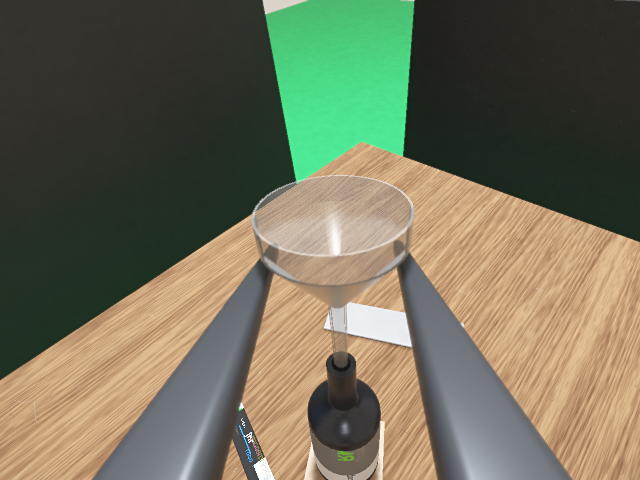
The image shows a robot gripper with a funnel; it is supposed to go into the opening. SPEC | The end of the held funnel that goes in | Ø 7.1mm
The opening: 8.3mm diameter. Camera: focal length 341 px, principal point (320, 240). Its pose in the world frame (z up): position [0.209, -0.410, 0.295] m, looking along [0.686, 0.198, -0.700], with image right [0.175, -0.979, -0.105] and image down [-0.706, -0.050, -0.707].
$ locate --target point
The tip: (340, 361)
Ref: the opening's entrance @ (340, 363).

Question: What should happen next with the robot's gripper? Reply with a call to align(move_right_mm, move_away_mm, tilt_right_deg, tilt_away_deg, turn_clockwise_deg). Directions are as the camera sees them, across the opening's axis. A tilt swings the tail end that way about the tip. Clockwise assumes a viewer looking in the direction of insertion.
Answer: align(0.0, -0.2, 0, 0, 0)

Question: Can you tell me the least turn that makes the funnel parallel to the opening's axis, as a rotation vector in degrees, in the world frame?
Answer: [0, 0, 0]

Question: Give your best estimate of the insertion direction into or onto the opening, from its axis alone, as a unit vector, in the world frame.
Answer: [-0.18, 0.00, -0.98]

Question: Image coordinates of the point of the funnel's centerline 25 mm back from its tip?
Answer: (338, 321)

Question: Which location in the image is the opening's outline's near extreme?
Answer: (341, 371)

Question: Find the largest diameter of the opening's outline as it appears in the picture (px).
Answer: 19 px

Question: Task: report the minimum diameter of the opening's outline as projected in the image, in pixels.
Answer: 17 px

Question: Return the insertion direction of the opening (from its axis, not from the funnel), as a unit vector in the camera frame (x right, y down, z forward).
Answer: [0.07, 0.82, 0.56]

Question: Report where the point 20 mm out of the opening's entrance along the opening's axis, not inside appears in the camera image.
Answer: (339, 331)

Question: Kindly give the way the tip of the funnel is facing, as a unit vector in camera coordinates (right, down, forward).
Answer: [0.07, 0.82, 0.56]

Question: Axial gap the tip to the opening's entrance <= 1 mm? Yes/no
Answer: yes

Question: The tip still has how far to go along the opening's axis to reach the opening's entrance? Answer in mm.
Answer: 1 mm

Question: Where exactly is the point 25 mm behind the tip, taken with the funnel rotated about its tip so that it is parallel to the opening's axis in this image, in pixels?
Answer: (338, 321)

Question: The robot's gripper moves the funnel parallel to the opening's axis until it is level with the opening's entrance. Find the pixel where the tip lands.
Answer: (341, 362)
